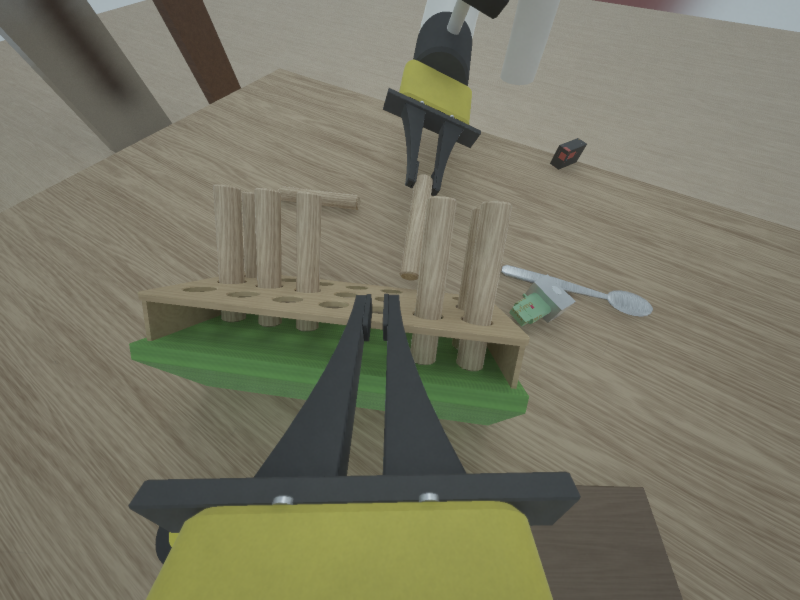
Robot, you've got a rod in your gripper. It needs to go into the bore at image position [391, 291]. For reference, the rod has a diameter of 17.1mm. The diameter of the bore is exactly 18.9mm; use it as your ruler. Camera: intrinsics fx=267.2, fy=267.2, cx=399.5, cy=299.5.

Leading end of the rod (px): [409, 277]
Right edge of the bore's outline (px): [402, 292]
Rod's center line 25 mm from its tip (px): [413, 250]
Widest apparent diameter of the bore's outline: 22 px
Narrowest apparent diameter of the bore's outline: 4 px
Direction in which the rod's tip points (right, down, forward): [-0.15, 0.94, -0.31]
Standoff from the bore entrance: 14.3 mm
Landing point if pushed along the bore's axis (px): [407, 293]
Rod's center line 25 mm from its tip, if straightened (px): [412, 247]
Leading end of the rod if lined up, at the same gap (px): [393, 274]
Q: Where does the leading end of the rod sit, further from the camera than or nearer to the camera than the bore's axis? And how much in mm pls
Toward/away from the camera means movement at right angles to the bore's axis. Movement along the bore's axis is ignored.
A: Can't tell exactly from this view: somewhere between 6.0 mm nearer and 12.0 mm further. A closer look or another angle would help.
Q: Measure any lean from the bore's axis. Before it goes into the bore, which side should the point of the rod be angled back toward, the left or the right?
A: It should be angled back toward the right.
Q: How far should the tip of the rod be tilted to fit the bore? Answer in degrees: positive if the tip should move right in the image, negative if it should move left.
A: +4°
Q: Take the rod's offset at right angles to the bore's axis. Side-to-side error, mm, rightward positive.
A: 13.8 mm
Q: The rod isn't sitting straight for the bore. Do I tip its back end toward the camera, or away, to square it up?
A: Toward
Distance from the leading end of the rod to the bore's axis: 14.3 mm
